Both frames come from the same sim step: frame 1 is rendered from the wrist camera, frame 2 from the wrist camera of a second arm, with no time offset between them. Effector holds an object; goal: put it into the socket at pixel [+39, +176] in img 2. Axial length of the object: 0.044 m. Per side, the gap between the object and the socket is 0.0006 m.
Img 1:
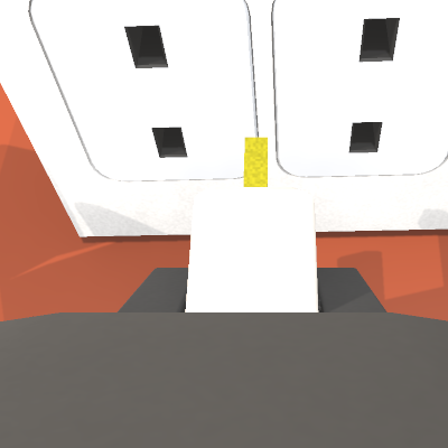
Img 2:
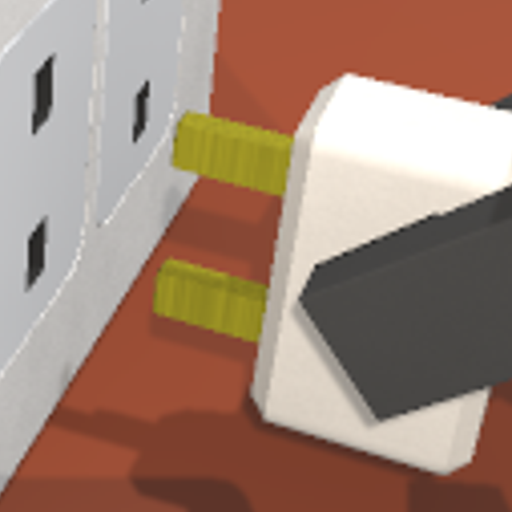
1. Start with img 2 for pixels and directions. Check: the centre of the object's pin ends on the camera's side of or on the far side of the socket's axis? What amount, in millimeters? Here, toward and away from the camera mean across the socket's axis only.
Far side, 22 mm
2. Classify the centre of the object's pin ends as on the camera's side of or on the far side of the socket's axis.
Far side
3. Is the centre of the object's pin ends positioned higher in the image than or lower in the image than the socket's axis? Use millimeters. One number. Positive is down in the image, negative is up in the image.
1
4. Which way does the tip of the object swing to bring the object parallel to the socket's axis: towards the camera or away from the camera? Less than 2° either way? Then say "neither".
neither
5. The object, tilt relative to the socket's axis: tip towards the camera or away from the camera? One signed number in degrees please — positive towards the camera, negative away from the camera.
1
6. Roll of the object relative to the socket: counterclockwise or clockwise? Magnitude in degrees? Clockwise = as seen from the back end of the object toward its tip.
Clockwise, 2°
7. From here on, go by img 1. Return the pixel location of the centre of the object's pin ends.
(257, 187)
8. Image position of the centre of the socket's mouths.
(159, 99)
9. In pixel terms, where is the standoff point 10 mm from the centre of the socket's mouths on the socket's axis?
(154, 138)
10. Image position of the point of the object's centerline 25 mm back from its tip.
(255, 299)
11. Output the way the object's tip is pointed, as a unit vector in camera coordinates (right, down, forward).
[0.00, -0.90, 0.44]
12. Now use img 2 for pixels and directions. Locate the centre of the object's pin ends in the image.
(167, 213)
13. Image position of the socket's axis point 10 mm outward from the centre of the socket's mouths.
(118, 195)
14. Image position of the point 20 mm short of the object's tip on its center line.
(318, 254)
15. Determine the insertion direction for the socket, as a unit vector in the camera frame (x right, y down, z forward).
[-0.92, -0.22, 0.32]
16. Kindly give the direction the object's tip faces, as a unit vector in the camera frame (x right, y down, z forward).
[-0.92, -0.24, 0.31]
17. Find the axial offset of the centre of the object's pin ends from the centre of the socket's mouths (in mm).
11 mm
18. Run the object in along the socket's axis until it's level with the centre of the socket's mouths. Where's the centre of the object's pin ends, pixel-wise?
(87, 193)
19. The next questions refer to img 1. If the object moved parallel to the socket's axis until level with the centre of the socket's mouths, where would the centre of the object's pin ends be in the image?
(258, 145)
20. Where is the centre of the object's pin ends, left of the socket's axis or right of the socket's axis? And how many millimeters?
Right, 20 mm
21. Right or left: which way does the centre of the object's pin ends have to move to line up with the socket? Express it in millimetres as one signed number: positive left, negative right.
20
